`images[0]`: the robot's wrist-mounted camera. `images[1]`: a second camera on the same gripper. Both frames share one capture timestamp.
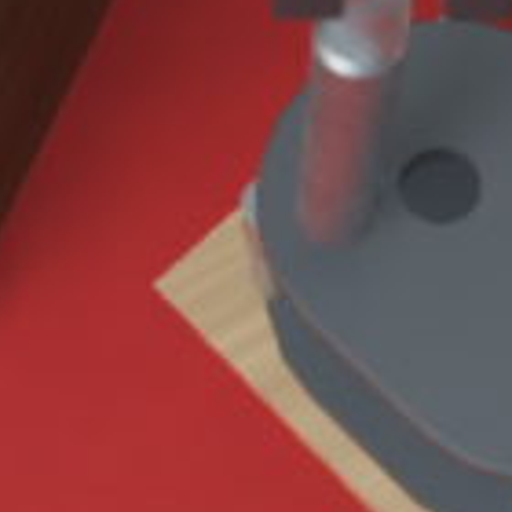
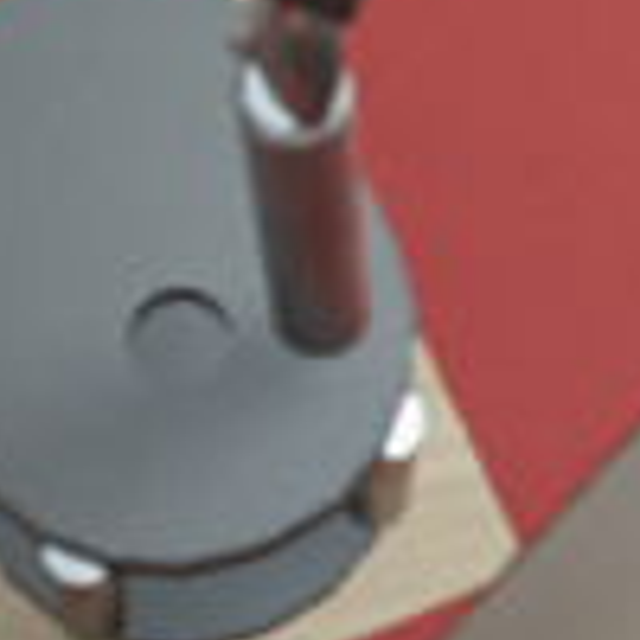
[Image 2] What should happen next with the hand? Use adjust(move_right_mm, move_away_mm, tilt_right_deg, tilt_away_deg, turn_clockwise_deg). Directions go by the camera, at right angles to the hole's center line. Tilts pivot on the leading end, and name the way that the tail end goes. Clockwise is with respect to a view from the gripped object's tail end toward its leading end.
adjust(-9.5, -0.2, 4, -2, 0)
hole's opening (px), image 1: [440, 185]
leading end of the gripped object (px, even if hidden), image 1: [336, 214]
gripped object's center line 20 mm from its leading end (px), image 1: [349, 114]
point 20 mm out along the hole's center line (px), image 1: [444, 84]
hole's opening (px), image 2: [180, 336]
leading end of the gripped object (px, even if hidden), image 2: [321, 314]
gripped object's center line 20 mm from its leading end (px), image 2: [305, 190]
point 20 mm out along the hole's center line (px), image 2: [171, 224]
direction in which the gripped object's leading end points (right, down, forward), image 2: [0.06, 0.52, 0.85]
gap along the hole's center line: 3.2 mm
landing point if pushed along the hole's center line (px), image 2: [321, 331]
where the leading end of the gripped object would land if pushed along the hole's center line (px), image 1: [337, 228]
